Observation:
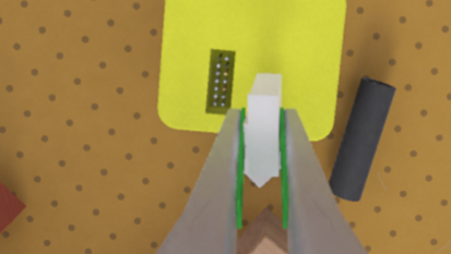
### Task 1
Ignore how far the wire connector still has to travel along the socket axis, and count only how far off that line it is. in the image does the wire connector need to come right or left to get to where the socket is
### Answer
left

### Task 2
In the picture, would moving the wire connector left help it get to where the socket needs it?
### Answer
Yes

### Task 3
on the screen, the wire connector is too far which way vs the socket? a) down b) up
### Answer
a

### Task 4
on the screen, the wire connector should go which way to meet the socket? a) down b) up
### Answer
b

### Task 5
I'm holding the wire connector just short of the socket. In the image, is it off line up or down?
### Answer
down

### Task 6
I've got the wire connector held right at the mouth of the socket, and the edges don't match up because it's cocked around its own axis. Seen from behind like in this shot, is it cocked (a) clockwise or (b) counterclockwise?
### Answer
b

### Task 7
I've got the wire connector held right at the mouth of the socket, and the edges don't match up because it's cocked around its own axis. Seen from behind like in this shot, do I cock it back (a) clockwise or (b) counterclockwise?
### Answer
a

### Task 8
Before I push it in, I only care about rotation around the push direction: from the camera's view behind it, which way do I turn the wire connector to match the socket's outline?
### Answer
Clockwise

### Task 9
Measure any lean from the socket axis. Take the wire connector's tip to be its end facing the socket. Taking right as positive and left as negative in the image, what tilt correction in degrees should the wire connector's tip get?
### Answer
-3.7°

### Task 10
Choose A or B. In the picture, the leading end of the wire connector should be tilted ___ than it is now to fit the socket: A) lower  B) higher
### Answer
A

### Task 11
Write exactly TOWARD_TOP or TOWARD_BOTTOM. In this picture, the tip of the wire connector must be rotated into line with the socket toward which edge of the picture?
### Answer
TOWARD_BOTTOM

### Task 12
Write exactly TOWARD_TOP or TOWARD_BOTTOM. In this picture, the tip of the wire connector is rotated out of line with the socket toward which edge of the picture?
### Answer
TOWARD_TOP
